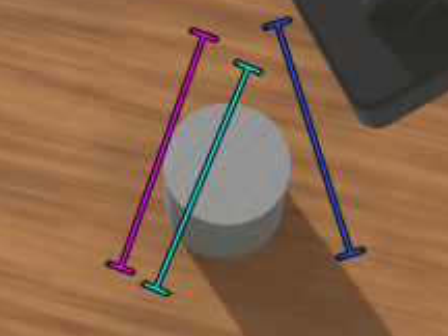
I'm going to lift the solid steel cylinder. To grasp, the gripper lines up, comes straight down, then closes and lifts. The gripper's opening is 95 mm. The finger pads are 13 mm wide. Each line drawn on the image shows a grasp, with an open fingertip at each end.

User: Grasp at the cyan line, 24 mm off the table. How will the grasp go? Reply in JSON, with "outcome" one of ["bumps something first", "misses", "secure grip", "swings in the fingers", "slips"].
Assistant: {"outcome": "secure grip"}
